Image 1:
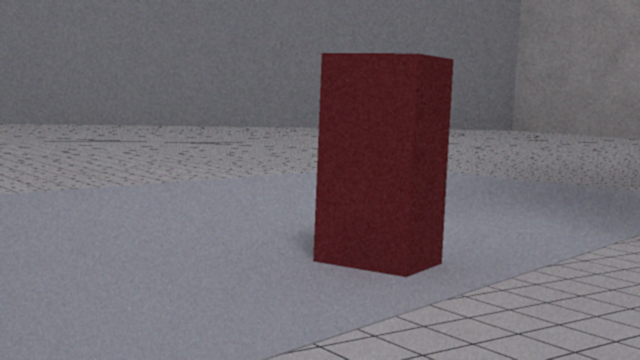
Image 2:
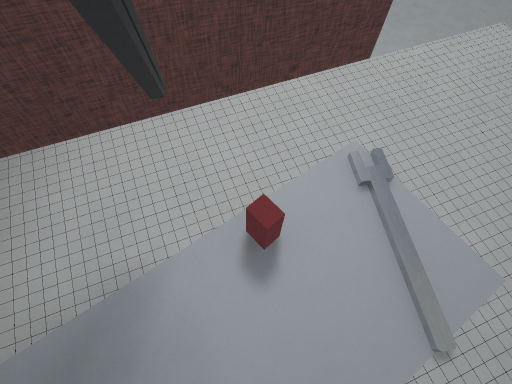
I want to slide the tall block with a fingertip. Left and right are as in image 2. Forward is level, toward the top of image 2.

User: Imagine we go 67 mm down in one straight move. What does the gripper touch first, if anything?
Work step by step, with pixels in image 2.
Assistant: Path of the gripper's tip: (159, 93) to (175, 143)
Height above the table: 153 mm to 85 mm
Nothing is in the way.
Answer: Nothing
